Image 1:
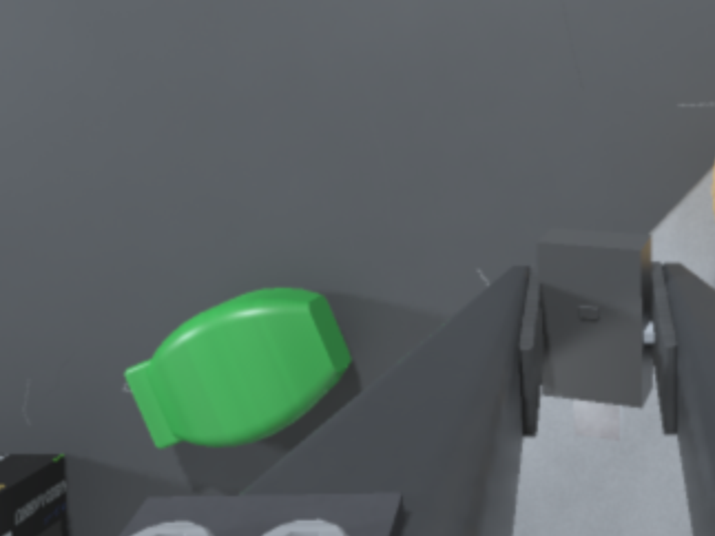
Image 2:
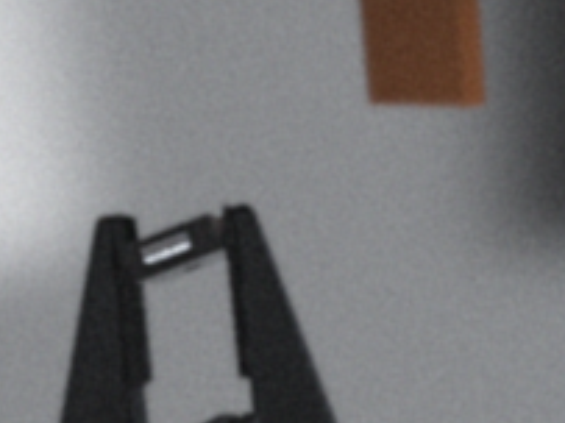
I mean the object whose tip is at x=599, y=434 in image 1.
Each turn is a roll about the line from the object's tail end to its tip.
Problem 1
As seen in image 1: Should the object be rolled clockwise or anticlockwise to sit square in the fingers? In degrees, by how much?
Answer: 17° anticlockwise
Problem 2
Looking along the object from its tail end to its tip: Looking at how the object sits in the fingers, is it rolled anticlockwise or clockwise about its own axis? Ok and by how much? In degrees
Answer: 17° clockwise
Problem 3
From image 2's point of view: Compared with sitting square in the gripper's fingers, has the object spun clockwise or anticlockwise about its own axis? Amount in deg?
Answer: 17° anticlockwise
